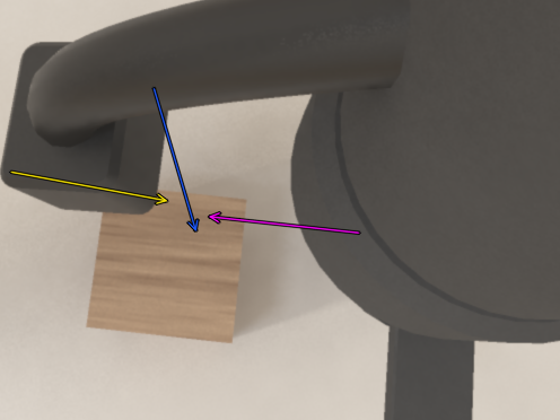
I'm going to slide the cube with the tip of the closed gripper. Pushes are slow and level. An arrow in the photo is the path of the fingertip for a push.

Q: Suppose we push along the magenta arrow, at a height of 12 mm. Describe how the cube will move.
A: It slides, and turns counterclockwise by about 15° (seen from above).
